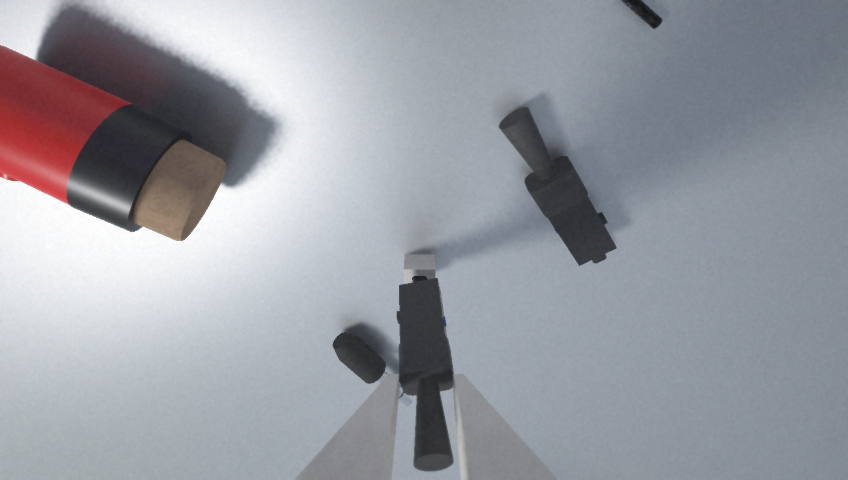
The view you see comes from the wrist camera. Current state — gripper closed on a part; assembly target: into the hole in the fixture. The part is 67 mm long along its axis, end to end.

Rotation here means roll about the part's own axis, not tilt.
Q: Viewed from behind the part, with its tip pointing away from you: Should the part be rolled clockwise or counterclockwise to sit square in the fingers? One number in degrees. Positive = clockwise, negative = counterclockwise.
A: 11
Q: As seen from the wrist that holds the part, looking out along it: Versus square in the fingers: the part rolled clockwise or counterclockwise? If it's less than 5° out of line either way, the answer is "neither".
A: Counterclockwise
